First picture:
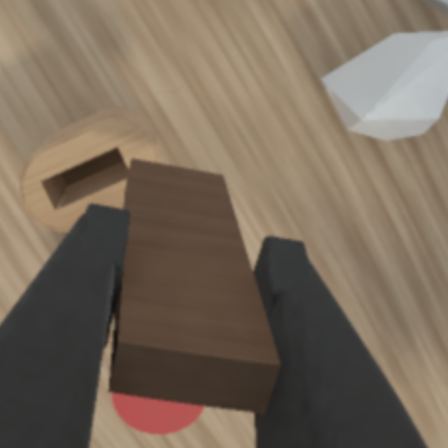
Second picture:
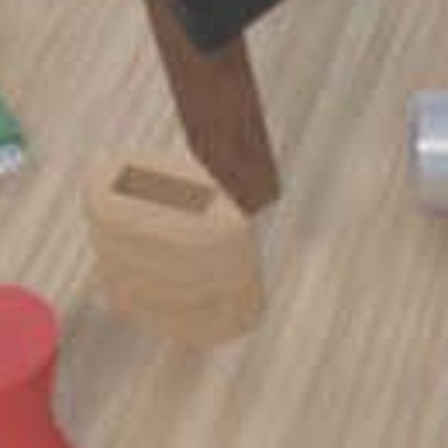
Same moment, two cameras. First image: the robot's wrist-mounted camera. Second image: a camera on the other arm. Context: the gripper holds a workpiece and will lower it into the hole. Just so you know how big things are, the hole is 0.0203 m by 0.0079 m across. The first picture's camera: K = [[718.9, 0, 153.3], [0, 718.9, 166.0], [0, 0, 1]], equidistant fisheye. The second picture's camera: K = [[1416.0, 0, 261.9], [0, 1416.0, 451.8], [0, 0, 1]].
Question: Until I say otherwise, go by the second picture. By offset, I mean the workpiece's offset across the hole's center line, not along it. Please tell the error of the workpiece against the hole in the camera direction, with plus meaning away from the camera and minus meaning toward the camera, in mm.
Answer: -15.2 mm
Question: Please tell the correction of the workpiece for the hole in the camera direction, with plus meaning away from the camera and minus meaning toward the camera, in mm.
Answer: +15.2 mm
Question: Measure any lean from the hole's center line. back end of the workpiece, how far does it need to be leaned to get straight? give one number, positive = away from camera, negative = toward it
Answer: +4°
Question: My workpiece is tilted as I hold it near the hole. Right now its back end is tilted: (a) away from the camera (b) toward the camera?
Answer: b
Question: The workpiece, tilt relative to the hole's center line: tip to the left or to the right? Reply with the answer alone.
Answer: right
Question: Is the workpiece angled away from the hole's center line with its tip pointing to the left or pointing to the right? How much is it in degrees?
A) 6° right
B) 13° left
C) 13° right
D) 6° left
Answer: A
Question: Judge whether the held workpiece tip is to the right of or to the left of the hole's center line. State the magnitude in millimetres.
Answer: right, 13.4 mm
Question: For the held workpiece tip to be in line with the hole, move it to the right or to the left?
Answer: left
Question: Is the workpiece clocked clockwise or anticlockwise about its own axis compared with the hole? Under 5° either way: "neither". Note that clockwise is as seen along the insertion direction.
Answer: clockwise
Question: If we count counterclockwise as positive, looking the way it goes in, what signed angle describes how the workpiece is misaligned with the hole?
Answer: -35°
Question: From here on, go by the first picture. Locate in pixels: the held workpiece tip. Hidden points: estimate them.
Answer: (173, 182)
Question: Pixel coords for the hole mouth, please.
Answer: (86, 179)
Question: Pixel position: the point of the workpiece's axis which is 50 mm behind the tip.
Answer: (185, 293)
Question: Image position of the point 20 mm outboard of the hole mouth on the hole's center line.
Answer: (78, 197)
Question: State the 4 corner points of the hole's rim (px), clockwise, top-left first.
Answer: (40, 181), (118, 146), (132, 176), (54, 210)
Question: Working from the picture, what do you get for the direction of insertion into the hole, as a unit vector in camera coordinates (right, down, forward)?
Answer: [-0.01, -0.18, 0.98]
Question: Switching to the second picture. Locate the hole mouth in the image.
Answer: (164, 189)
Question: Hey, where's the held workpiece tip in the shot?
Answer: (235, 173)
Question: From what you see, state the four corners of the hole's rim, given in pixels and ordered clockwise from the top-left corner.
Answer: (126, 163), (220, 188), (203, 216), (107, 190)
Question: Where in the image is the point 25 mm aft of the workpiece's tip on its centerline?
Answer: (207, 69)
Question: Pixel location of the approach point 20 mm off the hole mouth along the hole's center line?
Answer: (150, 108)
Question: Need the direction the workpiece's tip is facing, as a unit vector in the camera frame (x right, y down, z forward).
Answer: [0.17, 0.50, 0.85]
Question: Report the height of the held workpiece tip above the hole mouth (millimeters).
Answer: 15.7 mm
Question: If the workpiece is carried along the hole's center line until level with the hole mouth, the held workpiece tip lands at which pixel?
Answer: (242, 236)
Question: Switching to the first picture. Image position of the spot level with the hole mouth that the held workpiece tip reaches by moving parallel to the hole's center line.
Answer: (171, 169)
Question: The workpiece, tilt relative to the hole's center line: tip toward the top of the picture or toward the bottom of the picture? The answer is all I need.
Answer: up
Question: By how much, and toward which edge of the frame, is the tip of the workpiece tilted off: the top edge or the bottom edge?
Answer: 8° toward the top edge
